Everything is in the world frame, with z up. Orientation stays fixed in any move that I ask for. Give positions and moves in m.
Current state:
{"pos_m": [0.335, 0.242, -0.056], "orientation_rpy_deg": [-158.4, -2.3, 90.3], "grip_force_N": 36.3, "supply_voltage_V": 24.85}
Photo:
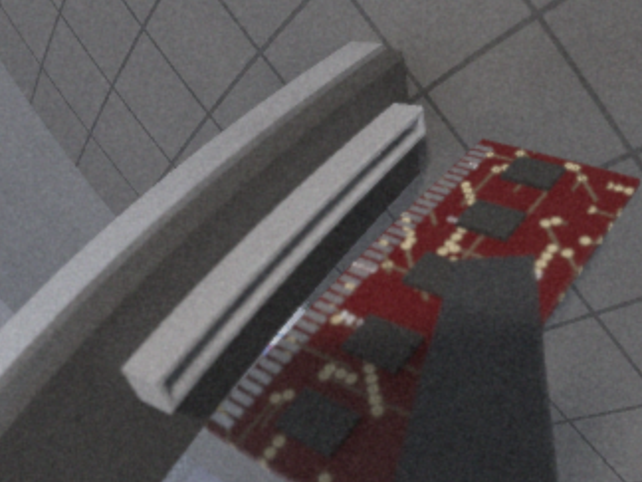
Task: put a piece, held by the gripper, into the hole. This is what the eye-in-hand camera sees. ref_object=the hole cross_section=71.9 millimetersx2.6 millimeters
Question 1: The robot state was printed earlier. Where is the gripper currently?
[0.335, 0.242, -0.056]
